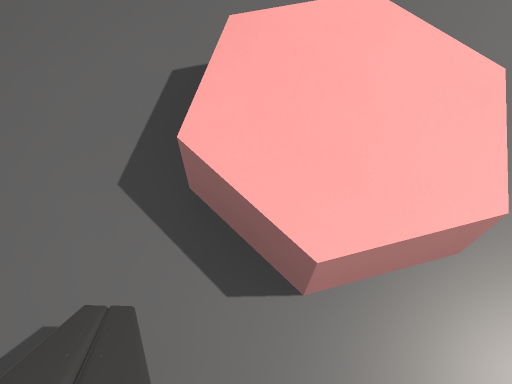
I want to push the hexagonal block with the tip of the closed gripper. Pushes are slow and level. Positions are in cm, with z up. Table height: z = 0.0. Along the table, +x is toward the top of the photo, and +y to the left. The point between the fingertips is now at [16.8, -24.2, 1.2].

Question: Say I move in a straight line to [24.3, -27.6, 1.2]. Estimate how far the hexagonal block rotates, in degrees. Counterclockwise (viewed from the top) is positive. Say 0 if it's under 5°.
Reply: -29

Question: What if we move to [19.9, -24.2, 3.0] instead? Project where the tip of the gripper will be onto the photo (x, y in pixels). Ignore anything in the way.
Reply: [114, 168]
